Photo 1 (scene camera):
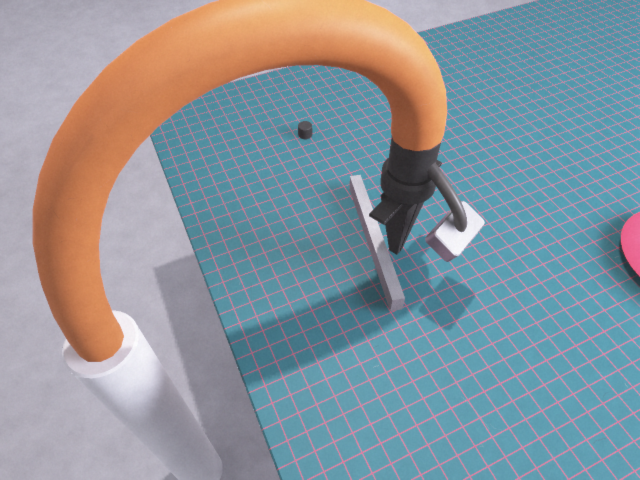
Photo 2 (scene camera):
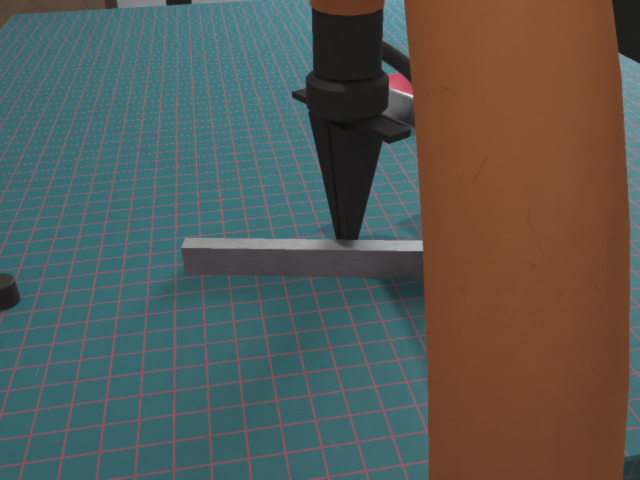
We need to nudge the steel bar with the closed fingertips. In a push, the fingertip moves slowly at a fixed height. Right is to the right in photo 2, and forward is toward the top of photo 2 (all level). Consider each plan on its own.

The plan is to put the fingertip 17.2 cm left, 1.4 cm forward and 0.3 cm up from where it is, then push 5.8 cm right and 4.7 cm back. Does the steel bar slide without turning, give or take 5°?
No

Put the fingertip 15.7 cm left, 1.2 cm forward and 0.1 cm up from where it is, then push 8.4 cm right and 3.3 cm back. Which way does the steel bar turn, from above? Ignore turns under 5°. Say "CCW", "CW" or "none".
CCW

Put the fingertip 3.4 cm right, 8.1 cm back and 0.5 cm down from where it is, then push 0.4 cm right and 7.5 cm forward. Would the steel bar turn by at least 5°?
Yes
